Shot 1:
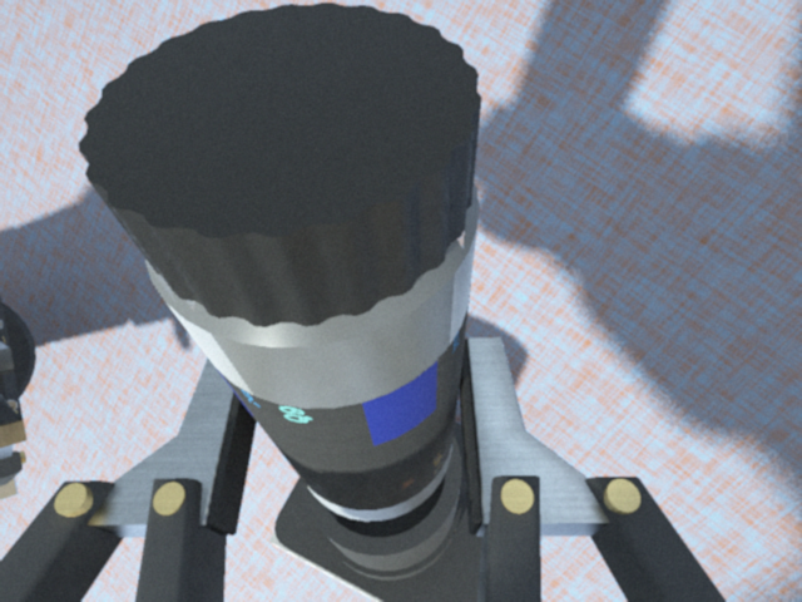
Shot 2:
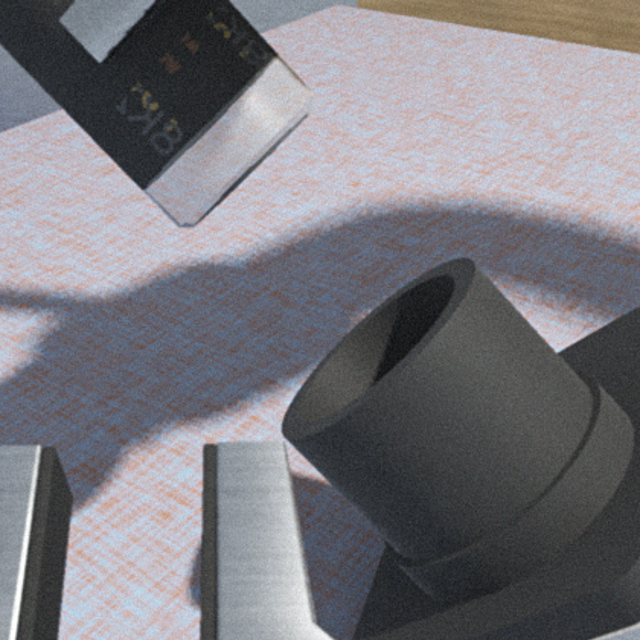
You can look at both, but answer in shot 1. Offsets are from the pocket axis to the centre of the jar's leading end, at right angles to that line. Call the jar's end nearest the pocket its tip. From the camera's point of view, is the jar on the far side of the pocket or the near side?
The near side

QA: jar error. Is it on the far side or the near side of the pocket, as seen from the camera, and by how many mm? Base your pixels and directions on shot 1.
Near side, 7.3 mm

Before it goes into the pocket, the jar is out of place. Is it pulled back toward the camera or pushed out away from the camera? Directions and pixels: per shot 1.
Pulled back
